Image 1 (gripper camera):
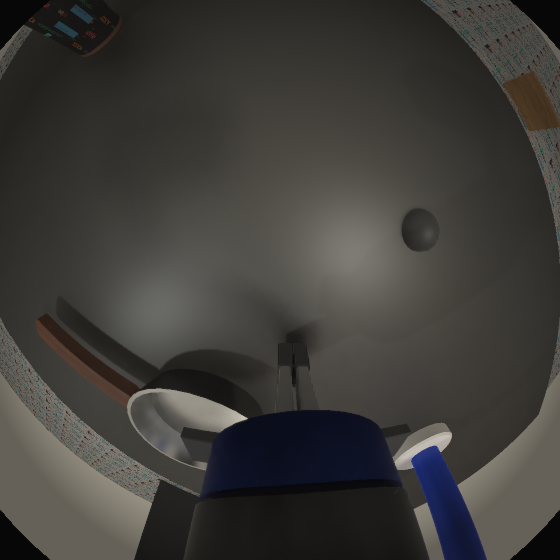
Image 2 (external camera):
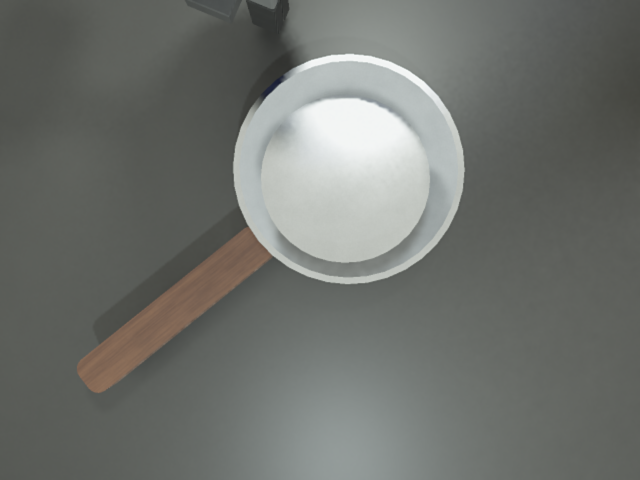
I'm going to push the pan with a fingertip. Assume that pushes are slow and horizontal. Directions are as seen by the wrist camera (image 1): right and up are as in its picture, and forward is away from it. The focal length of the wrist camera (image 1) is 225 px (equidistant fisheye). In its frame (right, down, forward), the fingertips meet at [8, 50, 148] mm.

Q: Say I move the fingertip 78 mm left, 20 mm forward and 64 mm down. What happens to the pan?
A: It slides along with almost no turn.

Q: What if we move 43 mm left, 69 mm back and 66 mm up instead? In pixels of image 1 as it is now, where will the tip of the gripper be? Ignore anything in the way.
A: [187, 237]

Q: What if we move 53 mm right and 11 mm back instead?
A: [371, 355]

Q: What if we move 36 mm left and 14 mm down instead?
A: [240, 371]
